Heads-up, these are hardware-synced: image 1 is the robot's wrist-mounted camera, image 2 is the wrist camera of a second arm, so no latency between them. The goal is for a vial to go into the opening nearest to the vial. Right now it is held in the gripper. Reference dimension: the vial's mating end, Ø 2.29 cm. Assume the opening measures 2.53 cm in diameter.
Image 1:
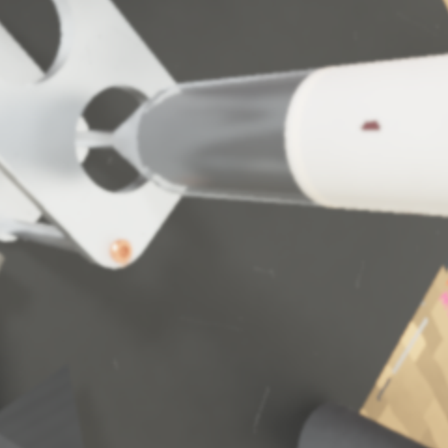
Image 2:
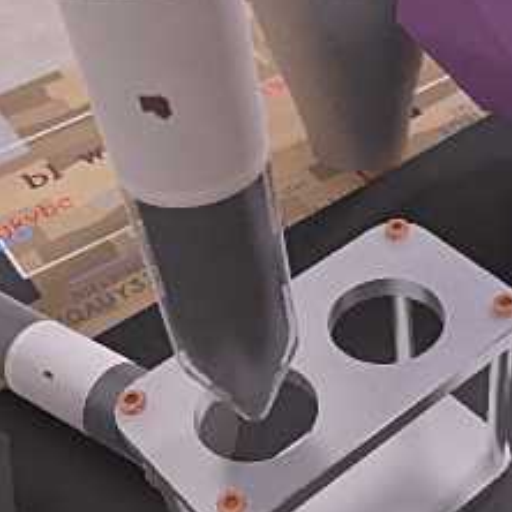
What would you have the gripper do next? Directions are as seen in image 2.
It's lined up and straight, so push it straight in.
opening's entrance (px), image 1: (122, 139)
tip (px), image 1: (122, 140)
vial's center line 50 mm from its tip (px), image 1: (288, 137)
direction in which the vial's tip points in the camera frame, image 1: [-0.53, 0.02, 0.85]
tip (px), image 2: (254, 410)
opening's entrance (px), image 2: (255, 410)
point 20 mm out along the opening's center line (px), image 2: (236, 342)
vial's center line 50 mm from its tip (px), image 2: (205, 210)
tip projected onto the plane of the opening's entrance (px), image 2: (254, 410)
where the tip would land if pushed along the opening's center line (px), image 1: (122, 140)
